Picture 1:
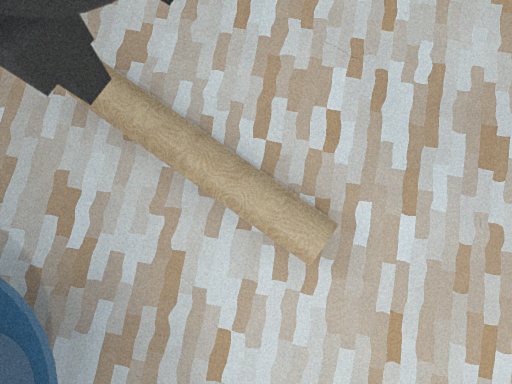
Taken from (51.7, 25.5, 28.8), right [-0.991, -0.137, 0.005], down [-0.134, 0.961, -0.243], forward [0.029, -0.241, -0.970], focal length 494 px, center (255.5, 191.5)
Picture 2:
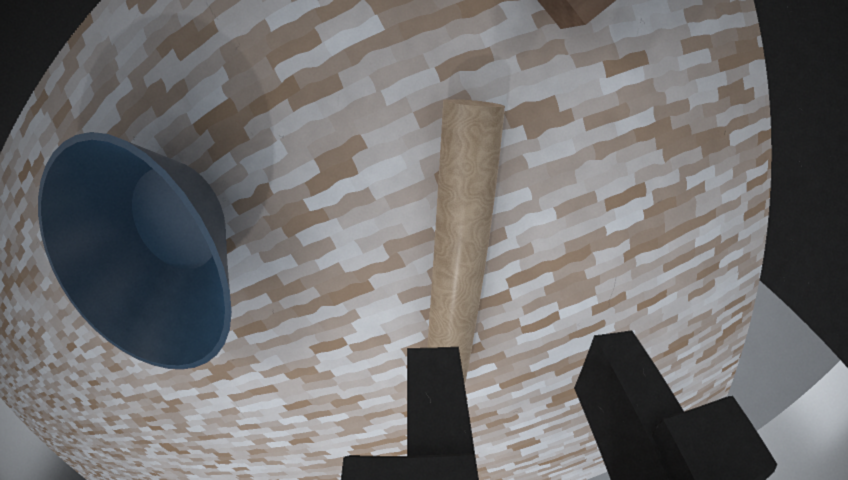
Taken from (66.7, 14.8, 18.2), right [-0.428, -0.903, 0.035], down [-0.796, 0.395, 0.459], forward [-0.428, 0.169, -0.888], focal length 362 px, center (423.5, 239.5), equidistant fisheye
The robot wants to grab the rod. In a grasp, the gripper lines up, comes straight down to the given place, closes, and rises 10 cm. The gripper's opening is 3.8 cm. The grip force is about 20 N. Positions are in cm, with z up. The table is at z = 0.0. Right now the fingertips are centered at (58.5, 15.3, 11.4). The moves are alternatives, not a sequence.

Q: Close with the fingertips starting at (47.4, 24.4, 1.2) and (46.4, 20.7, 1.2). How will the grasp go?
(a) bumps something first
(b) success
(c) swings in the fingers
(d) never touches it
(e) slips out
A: d

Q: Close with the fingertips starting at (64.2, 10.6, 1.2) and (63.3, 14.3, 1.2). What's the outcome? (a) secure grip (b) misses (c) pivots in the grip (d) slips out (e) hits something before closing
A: e

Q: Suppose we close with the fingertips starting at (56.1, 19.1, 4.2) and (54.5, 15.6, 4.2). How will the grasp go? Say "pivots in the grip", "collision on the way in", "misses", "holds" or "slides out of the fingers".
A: misses

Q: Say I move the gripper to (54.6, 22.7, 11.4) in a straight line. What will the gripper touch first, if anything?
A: Nothing

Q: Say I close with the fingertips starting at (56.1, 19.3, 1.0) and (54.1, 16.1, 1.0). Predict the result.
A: It's held firmly, and lifts cleanly.

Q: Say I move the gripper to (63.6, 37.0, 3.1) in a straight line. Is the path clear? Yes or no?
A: No
